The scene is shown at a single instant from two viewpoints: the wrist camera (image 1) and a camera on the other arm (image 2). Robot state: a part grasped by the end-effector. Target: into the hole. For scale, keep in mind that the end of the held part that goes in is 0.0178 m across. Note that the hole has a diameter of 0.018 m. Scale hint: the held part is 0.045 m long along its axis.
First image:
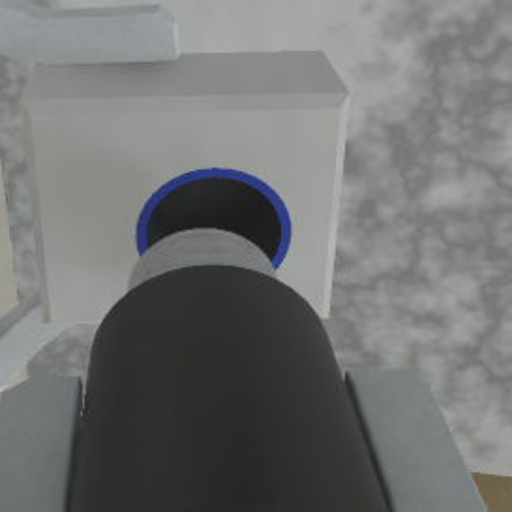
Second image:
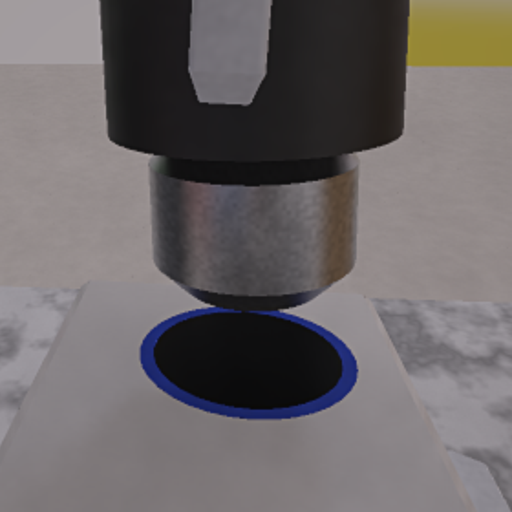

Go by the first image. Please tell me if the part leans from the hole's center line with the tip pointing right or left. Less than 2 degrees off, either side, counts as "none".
none

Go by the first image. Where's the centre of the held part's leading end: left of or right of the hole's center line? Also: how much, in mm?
Left, 2.2 mm

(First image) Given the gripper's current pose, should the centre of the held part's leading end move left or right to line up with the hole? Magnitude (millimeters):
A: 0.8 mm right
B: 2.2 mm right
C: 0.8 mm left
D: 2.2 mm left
B

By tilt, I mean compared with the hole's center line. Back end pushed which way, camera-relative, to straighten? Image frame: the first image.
Away from the camera.

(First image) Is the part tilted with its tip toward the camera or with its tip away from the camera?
It's tilted 3° with its tip away from the camera.
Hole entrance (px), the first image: (213, 235)
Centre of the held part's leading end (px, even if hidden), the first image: (201, 280)
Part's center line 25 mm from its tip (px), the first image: (220, 464)
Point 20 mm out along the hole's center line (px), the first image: (230, 353)
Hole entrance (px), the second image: (246, 354)
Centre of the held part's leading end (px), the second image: (252, 280)
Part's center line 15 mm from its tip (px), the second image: (251, 115)
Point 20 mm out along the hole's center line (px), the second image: (257, 151)
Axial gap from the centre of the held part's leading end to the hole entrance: 8.6 mm
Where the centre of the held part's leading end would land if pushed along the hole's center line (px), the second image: (248, 366)
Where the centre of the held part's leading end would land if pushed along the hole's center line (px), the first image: (197, 236)
